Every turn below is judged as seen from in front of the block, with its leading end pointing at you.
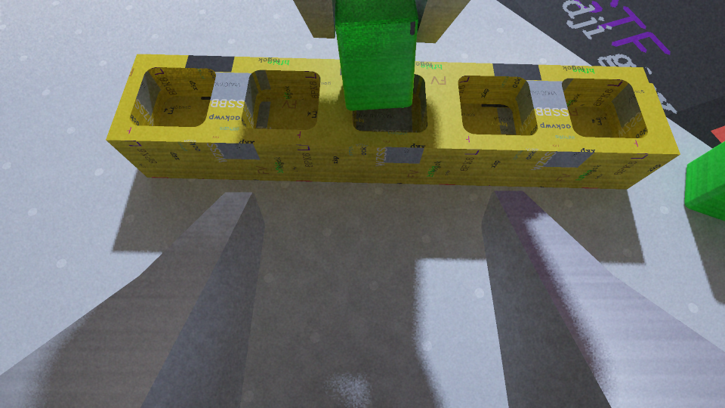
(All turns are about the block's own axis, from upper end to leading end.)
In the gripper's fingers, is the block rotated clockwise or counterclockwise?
Clockwise

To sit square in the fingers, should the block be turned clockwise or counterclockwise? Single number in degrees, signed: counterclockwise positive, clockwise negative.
2

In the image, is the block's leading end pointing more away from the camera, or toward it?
Away
